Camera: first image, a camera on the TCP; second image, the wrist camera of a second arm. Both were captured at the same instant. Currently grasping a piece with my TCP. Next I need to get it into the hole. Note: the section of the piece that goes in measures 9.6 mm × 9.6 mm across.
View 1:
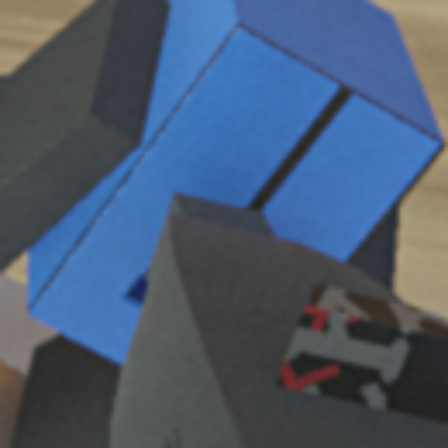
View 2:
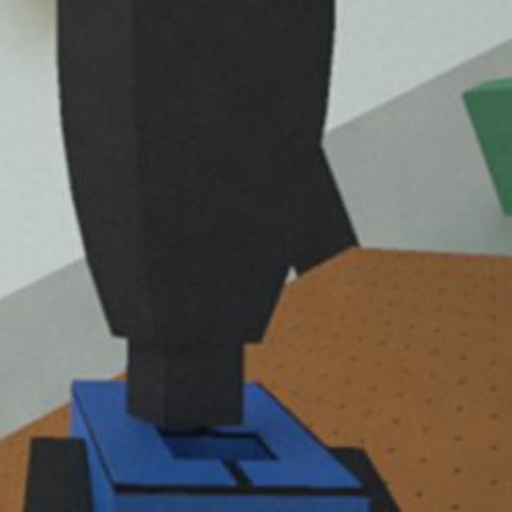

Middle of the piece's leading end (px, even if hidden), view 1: (203, 242)
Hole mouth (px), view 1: (200, 283)
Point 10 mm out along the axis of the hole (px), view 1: (207, 336)
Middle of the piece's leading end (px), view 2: (183, 420)
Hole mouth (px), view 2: (217, 442)
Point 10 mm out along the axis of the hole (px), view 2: (222, 352)
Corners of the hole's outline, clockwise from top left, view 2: (158, 426), (254, 427), (283, 459), (177, 458)
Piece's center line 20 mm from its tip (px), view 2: (185, 242)
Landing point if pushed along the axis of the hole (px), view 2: (182, 429)
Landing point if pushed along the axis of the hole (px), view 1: (203, 237)

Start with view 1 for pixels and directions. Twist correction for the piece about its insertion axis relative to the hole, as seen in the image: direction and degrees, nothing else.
clockwise 15.8°

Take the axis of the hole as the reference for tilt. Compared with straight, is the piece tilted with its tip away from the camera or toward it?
It's tilted with its tip away from the camera.

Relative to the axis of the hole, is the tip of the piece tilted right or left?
Left

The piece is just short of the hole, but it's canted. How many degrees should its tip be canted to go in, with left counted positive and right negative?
-5.6°

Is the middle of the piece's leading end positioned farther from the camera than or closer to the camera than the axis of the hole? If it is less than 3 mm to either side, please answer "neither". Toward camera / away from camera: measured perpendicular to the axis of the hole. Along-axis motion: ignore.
Closer

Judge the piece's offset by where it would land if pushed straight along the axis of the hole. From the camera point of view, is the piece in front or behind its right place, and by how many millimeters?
In front, 5.4 mm

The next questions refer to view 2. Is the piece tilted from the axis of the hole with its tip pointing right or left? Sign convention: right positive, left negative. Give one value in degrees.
1.7

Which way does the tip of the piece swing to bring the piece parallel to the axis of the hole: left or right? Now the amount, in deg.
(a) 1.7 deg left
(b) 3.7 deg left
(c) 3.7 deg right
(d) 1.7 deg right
a
